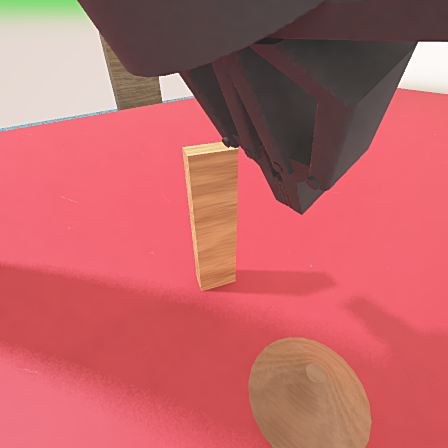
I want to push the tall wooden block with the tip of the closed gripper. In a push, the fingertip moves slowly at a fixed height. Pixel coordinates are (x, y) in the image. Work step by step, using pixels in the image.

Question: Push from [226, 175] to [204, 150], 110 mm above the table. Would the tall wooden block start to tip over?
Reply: Center of mass: [213, 226]
The push is 110 mm up, and the edge of the base is 7 mm past the center of mass.
Tipping takes table friction over about 0.1, and most tables have more.
Answer: Yes
